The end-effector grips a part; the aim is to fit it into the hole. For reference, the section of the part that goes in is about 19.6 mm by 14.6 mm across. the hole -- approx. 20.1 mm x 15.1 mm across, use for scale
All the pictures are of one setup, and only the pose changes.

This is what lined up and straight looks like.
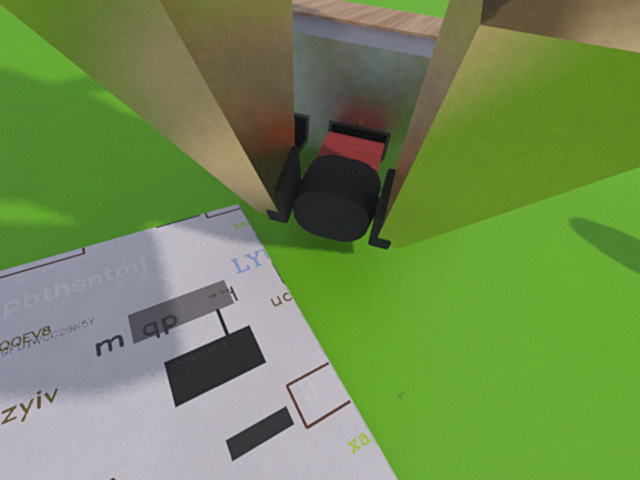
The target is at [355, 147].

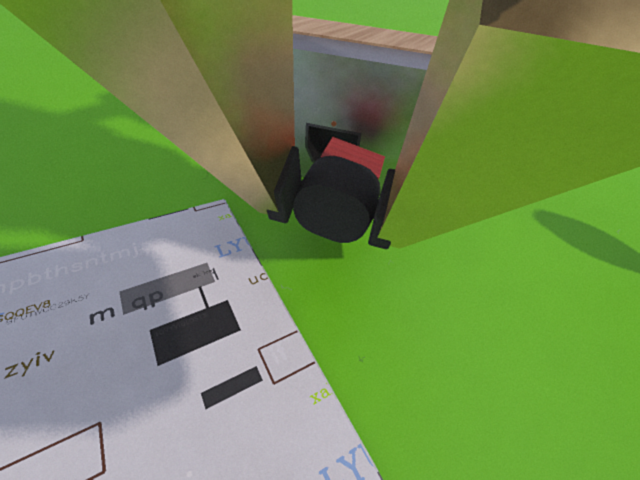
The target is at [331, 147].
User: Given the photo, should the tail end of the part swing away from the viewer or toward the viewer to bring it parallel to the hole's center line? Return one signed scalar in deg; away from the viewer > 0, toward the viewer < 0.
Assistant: 4
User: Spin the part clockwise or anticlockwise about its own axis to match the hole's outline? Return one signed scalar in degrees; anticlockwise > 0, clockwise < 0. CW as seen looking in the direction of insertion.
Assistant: 10
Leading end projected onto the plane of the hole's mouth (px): [359, 146]

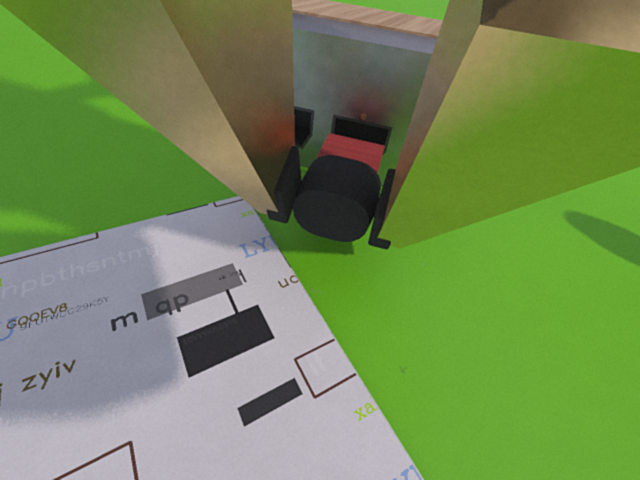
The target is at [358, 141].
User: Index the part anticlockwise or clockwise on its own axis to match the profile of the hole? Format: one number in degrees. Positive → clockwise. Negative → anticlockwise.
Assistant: 0
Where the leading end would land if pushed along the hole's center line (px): [359, 141]

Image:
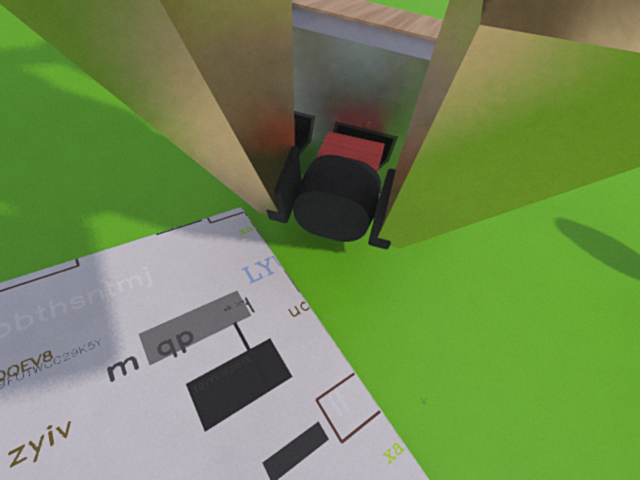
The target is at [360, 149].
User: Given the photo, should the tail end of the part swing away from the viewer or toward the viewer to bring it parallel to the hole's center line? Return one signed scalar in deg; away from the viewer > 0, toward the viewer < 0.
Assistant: 1
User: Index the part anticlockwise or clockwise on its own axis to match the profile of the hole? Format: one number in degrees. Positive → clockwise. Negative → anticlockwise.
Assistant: 4
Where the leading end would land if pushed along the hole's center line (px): [354, 149]

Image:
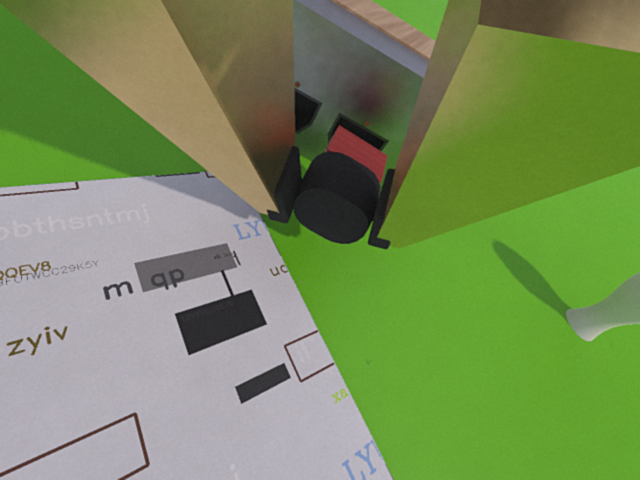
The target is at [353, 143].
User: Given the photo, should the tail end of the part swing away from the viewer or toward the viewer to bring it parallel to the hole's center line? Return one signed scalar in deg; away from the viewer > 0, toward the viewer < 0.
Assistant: 1
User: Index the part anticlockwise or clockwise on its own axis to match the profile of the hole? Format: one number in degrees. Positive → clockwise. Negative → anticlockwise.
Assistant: -2
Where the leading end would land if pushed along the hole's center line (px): [359, 132]

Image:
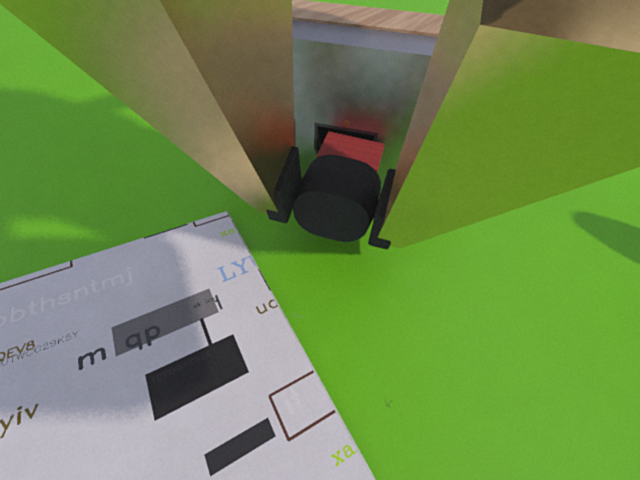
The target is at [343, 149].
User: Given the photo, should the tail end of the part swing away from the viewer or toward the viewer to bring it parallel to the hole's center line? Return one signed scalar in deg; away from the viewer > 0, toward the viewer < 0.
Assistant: 0
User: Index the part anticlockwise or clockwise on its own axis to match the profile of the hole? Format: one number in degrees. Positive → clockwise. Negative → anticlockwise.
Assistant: -3
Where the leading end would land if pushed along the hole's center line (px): [354, 152]

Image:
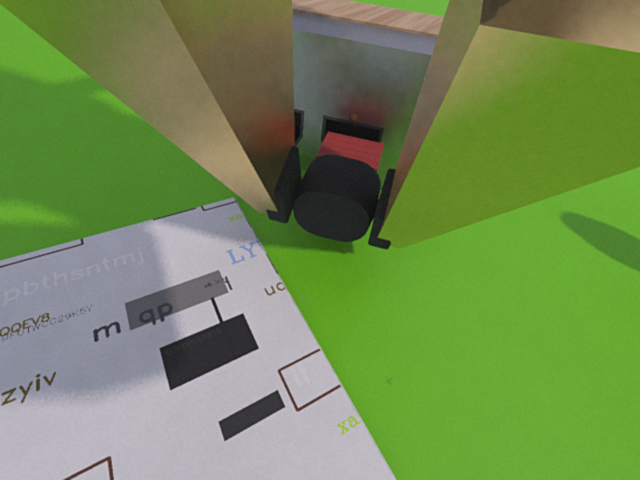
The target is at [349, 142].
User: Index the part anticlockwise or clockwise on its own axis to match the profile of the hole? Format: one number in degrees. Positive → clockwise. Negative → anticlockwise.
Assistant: 0
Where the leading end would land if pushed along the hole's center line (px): [356, 144]
